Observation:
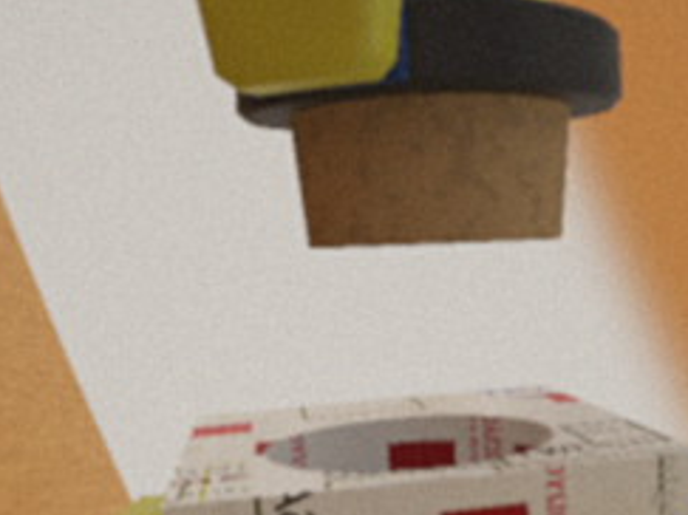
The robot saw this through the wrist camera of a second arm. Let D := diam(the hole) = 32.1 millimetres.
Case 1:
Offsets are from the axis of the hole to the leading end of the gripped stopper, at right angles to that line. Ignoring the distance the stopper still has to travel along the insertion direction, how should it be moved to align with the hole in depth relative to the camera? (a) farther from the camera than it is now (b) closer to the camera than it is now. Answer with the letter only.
b
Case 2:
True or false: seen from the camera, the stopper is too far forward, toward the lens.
False
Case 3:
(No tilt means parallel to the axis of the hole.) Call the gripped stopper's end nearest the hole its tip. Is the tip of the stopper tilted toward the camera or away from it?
away
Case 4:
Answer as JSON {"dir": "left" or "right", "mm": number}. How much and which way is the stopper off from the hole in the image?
{"dir": "right", "mm": 4.6}
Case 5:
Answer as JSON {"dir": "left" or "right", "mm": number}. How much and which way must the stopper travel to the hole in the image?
{"dir": "left", "mm": 4.6}
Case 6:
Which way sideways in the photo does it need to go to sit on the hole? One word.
left
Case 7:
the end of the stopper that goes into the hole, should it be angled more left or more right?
right
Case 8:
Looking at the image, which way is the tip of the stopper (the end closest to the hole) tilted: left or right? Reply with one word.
left
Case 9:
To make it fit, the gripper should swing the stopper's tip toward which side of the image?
Right
